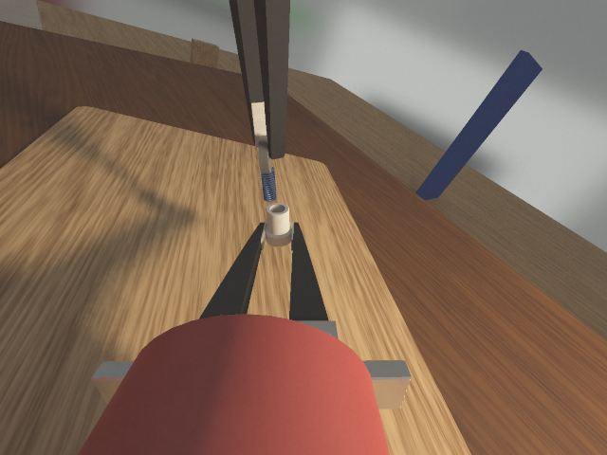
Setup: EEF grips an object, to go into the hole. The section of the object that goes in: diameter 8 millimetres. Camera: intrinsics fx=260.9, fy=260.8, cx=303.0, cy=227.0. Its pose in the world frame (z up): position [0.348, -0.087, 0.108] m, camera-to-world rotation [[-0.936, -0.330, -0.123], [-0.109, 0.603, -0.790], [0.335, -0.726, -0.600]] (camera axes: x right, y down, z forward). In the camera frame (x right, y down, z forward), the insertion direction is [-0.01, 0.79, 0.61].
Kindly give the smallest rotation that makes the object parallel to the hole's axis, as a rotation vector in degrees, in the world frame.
[-2, -1, 1]
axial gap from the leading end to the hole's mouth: 2 mm
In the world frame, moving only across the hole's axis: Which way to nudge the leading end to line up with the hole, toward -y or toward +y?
+y
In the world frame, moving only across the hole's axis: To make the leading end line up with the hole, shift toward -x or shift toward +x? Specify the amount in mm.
-x, 5 mm
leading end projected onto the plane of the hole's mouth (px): (270, 202)
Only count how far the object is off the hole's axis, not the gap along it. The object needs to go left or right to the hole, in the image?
Right
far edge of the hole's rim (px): (277, 204)
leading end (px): (270, 198)
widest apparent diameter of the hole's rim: 16 px
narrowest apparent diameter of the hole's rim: 9 px
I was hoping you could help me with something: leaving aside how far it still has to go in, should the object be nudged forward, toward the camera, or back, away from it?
forward
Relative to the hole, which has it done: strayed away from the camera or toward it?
away
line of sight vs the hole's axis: 57 deg
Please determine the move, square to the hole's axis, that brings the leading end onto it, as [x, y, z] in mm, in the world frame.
[-5.2, 6.2, 1.8]
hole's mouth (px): (277, 208)
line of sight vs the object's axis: 61 deg
